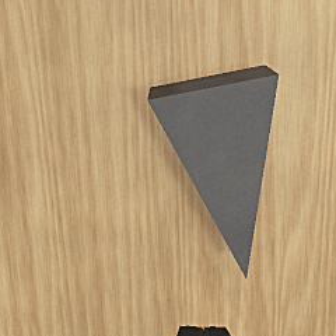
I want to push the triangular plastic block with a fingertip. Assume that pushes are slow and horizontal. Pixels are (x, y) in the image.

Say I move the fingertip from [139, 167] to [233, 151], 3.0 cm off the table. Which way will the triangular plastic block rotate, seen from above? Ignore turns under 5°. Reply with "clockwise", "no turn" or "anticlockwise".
no turn
